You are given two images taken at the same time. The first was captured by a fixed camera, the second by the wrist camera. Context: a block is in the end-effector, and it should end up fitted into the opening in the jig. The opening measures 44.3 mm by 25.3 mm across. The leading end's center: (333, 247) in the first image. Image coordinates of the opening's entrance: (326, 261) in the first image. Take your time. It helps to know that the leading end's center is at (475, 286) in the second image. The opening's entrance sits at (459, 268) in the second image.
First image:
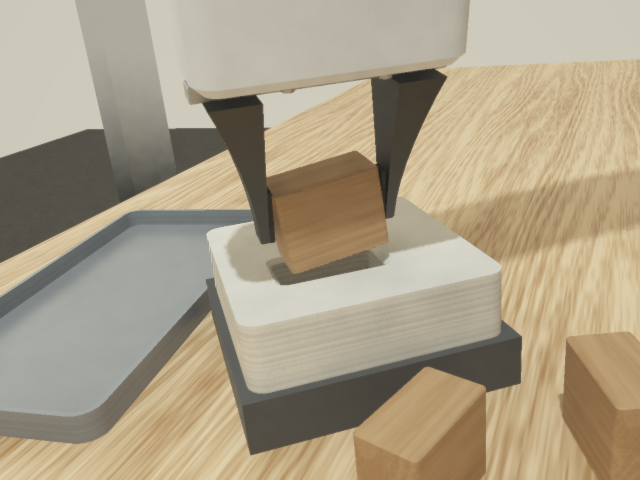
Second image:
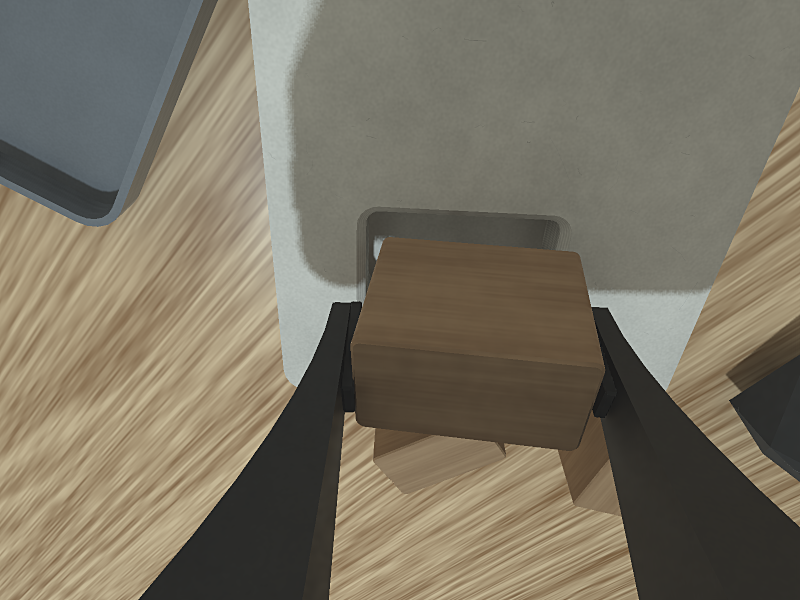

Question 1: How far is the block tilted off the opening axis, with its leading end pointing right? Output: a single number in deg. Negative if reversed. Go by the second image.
8
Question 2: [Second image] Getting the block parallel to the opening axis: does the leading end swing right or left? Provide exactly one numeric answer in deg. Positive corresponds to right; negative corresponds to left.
-8
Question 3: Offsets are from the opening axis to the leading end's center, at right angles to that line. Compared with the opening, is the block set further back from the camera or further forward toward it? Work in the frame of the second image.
Further back
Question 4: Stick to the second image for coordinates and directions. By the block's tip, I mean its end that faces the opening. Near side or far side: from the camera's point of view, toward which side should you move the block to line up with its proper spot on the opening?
Near side
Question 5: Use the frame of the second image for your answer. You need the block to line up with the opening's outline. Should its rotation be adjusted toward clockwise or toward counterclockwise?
It should be adjusted toward clockwise.
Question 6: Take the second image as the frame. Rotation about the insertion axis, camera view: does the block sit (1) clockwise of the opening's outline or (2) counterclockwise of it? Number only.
2
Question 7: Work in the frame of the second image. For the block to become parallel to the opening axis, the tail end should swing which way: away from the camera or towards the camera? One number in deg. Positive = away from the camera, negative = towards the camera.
-3
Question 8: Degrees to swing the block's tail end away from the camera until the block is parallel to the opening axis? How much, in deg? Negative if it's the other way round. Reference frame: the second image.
-3
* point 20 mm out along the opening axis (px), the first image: (322, 216)
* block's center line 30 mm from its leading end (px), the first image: (319, 181)
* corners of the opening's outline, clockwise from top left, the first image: (268, 261), (366, 241), (387, 262), (281, 284)
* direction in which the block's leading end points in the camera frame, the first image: [0.19, 0.86, 0.47]
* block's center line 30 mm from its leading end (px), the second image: (470, 383)
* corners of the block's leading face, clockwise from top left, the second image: (385, 237), (578, 252), (558, 331), (386, 314)
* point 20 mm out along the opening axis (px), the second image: (467, 318)
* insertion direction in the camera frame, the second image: [0.02, -0.55, 0.83]
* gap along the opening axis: 6.2 mm
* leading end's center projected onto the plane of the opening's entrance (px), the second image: (472, 272)
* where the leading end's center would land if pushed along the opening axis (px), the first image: (334, 261)
